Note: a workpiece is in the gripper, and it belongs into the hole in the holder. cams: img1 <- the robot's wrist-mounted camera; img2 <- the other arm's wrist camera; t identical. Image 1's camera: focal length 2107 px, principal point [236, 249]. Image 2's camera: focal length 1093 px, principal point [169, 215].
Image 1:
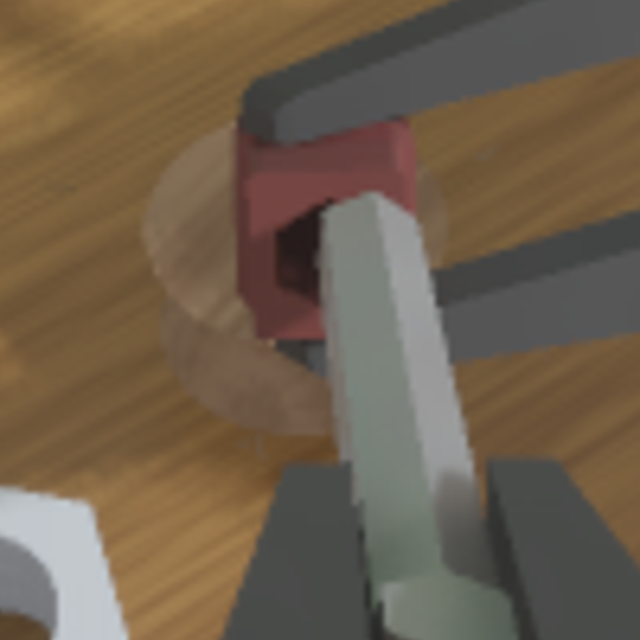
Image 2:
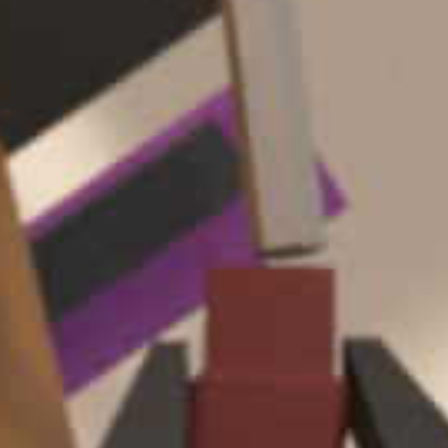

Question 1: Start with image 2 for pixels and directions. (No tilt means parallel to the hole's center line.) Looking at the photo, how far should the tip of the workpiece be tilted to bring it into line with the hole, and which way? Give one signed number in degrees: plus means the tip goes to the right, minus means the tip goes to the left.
-9°
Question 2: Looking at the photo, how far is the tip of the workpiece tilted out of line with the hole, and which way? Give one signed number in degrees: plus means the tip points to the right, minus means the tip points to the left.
9°
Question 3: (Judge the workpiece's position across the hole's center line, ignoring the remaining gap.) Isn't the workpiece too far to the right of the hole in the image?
Yes
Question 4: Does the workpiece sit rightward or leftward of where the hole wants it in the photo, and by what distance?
Rightward, 1.8 mm
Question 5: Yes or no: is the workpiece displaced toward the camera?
Yes
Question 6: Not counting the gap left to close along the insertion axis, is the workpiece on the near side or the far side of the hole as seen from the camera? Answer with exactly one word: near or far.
near
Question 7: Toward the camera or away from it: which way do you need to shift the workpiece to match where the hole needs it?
Away
